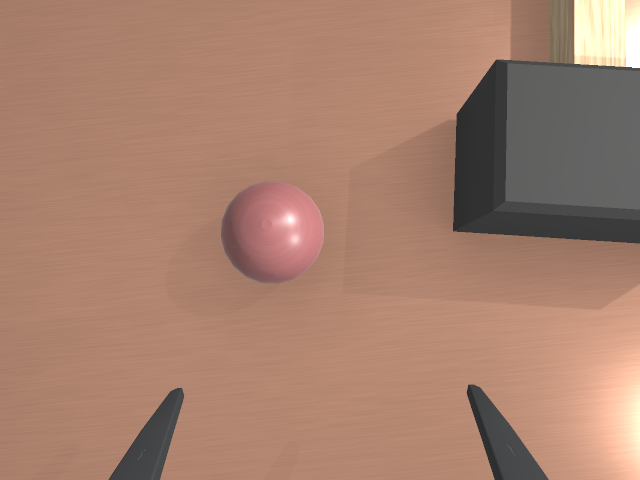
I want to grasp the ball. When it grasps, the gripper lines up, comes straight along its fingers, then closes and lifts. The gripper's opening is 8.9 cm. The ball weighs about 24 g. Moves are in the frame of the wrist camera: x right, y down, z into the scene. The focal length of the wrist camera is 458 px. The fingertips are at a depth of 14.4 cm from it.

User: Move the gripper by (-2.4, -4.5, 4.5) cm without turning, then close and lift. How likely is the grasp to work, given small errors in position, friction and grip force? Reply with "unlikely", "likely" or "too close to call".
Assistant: too close to call
